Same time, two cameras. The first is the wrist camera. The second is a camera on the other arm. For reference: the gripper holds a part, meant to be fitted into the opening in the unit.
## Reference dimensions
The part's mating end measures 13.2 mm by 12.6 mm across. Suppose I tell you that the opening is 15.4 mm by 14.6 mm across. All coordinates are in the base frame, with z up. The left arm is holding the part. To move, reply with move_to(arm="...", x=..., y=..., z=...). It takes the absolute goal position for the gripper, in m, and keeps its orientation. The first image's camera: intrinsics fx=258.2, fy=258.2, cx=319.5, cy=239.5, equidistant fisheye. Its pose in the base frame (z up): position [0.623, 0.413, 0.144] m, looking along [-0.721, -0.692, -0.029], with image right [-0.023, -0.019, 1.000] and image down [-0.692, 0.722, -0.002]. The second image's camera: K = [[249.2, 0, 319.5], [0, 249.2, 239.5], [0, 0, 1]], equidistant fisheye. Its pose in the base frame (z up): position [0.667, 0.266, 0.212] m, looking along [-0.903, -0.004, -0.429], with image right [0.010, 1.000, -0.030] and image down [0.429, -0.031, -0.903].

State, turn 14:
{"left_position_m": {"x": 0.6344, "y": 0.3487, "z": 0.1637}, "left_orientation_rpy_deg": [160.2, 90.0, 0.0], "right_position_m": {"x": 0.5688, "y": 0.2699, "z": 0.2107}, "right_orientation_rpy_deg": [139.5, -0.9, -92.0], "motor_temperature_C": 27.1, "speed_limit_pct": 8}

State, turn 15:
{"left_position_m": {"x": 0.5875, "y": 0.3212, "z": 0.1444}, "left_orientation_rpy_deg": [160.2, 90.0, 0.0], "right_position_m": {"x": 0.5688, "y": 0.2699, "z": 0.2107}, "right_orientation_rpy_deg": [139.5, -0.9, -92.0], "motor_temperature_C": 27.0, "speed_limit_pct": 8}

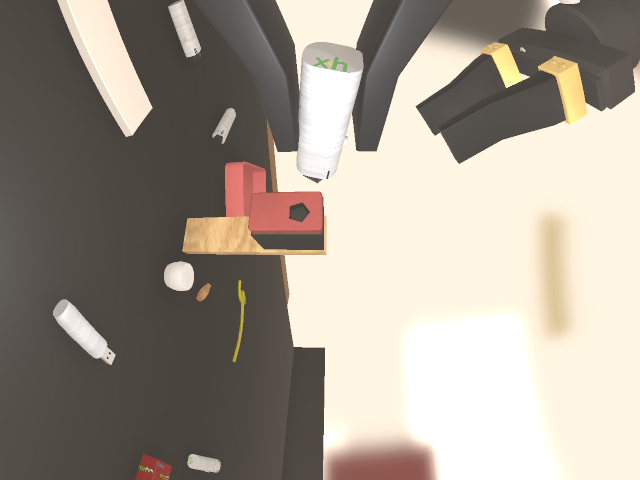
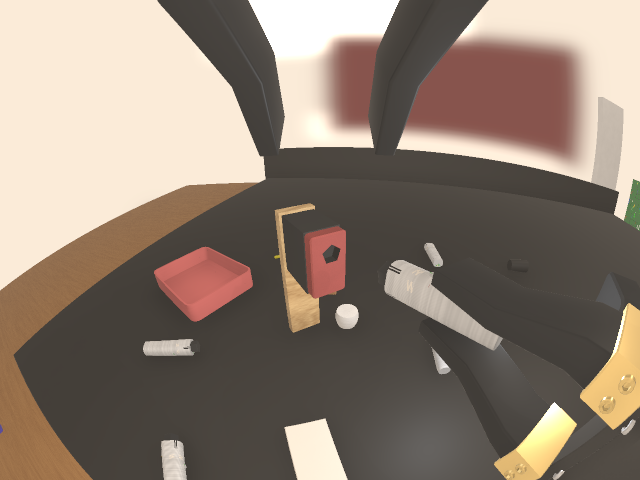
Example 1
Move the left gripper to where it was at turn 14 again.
move_to(arm="left", x=0.6344, y=0.3487, z=0.1637)
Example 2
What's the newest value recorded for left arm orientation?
[160.2, 90.0, 0.0]
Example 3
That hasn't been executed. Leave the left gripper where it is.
move_to(arm="left", x=0.5875, y=0.3212, z=0.1444)
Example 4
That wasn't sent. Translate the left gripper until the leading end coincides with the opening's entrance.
move_to(arm="left", x=0.5385, y=0.2944, z=0.1298)
